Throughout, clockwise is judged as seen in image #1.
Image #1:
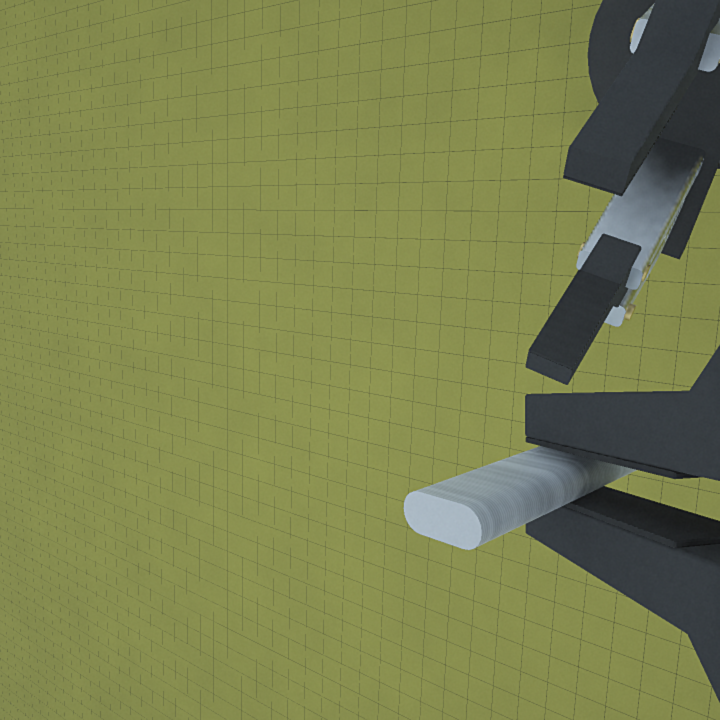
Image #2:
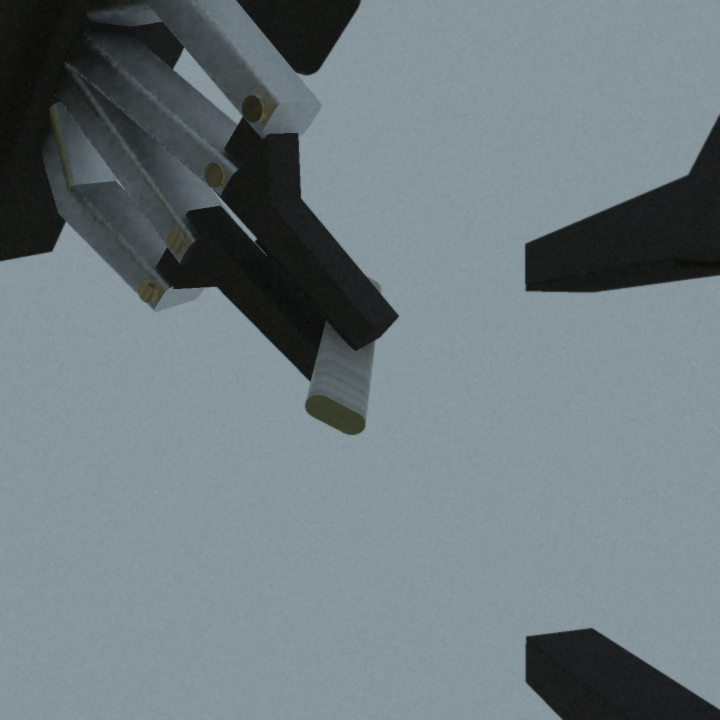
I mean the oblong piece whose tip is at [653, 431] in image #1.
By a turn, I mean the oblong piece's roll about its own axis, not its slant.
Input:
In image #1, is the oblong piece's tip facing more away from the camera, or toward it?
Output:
Away
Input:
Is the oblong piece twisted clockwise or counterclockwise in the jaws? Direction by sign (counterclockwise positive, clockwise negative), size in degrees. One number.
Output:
-4
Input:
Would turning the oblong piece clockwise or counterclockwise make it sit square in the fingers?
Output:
Counterclockwise
